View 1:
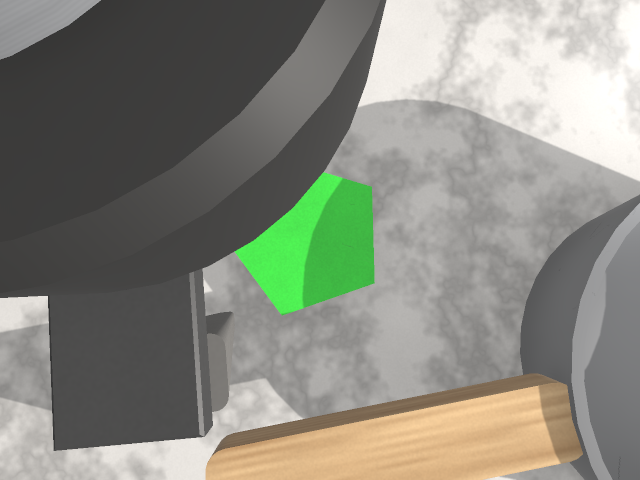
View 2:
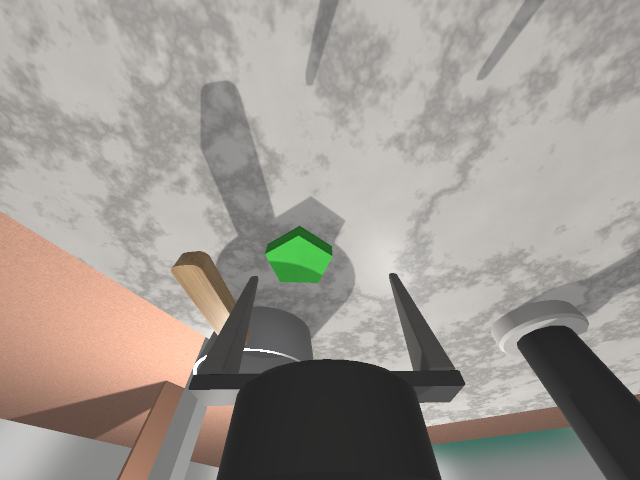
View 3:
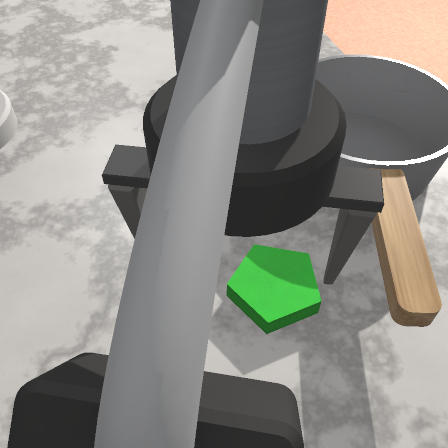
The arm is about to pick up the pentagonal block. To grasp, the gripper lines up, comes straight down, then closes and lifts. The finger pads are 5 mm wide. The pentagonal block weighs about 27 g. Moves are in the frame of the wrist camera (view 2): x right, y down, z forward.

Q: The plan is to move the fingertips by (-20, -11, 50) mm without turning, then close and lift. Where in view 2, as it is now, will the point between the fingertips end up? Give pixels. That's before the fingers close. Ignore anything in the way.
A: (299, 255)

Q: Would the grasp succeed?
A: Yes

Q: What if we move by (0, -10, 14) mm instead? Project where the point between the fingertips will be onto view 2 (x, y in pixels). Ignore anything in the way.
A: (323, 260)

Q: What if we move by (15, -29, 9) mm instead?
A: (344, 233)

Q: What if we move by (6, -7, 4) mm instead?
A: (332, 265)

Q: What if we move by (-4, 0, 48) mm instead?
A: (318, 268)

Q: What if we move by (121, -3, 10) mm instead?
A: (493, 270)

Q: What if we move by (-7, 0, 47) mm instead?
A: (314, 268)

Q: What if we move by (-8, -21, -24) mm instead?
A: (309, 246)

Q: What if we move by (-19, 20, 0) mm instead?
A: (294, 306)
